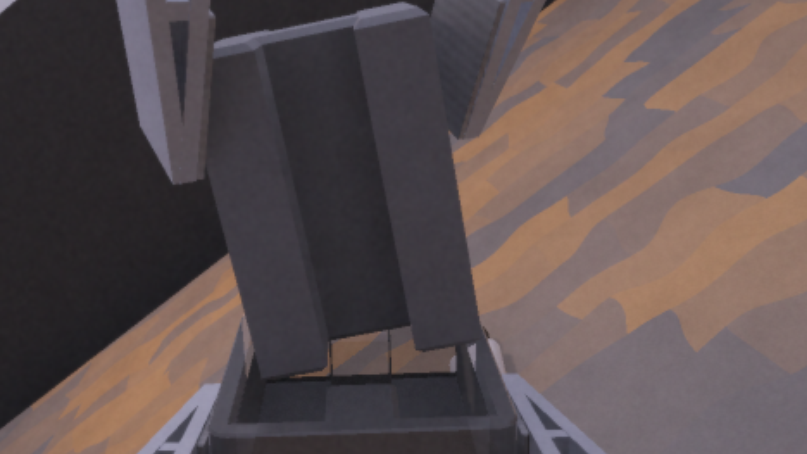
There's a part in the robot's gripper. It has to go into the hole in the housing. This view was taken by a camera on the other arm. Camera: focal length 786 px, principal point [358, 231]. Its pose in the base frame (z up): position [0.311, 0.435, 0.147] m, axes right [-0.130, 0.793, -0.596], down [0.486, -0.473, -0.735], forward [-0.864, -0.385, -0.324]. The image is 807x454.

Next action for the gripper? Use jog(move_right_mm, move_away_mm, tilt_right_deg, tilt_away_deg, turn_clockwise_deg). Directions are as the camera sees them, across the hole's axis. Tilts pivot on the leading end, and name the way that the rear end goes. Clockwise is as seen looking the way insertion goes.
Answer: jog(-1.8, -6.6, 9, 0, 0)
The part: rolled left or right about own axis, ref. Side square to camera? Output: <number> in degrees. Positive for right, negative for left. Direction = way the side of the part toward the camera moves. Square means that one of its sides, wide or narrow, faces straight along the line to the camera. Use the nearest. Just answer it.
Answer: -3
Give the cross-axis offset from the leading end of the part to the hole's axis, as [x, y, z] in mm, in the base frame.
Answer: [6.6, 0.0, 1.6]
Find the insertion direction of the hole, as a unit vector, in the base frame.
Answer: [0.20, -0.54, -0.82]
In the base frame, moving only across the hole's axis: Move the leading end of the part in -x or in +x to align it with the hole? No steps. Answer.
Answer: +x
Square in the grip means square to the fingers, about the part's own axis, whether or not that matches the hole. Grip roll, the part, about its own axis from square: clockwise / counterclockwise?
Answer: clockwise
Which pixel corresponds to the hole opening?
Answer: [360, 357]
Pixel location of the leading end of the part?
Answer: [369, 319]
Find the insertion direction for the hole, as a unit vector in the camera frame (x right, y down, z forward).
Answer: [0.03, 0.95, 0.30]
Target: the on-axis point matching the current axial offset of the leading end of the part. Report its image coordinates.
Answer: [359, 335]
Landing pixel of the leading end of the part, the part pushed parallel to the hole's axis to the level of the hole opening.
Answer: [370, 340]
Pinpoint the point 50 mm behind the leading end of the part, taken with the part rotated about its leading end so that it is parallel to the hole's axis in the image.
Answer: [361, 24]
